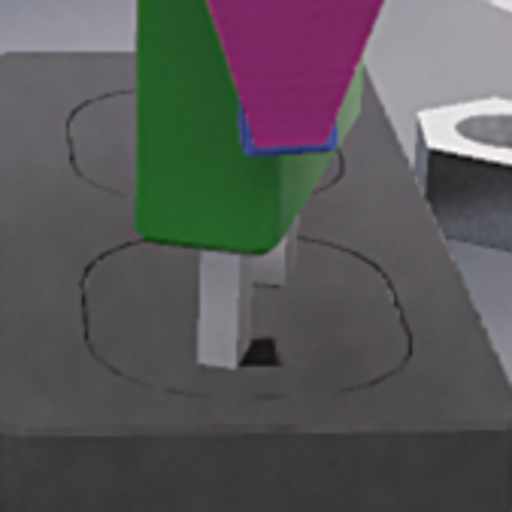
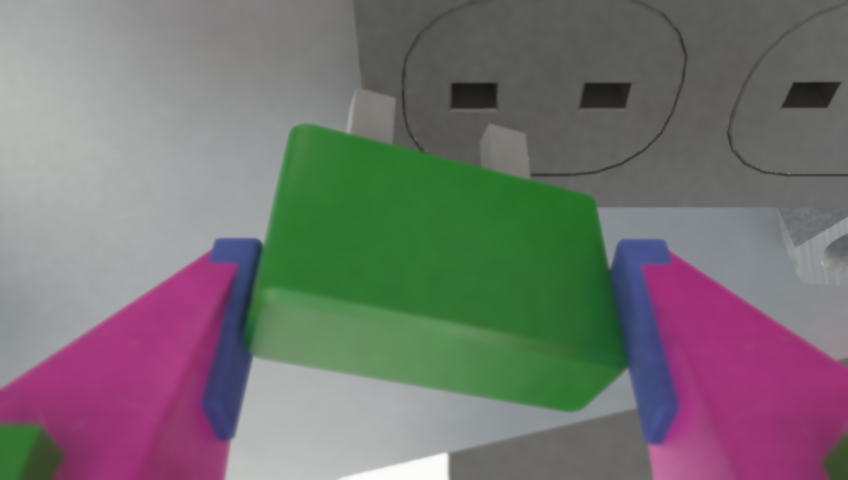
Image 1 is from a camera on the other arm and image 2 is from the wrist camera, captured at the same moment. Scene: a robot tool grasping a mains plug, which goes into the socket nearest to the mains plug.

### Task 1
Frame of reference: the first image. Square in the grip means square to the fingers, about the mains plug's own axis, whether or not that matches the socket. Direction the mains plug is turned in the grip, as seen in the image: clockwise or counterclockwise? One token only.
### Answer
clockwise

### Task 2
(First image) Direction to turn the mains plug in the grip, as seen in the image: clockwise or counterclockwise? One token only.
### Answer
counterclockwise

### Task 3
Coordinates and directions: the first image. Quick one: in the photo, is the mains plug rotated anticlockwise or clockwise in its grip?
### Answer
It's rotated clockwise in its grip.

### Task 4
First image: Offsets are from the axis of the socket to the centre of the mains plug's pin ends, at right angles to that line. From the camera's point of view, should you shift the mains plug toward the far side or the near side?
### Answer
The far side

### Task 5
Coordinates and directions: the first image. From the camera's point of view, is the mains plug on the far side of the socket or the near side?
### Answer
The near side

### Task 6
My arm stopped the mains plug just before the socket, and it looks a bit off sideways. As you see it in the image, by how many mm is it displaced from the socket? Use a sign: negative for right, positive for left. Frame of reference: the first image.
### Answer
-0.7 mm

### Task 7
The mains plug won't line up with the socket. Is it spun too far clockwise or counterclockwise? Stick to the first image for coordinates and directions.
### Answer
It's spun 19° too far clockwise.

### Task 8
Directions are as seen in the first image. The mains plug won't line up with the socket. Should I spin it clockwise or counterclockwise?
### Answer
Spin it 19° counterclockwise.

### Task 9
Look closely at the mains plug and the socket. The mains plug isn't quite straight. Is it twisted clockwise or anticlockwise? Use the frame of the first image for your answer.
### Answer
clockwise
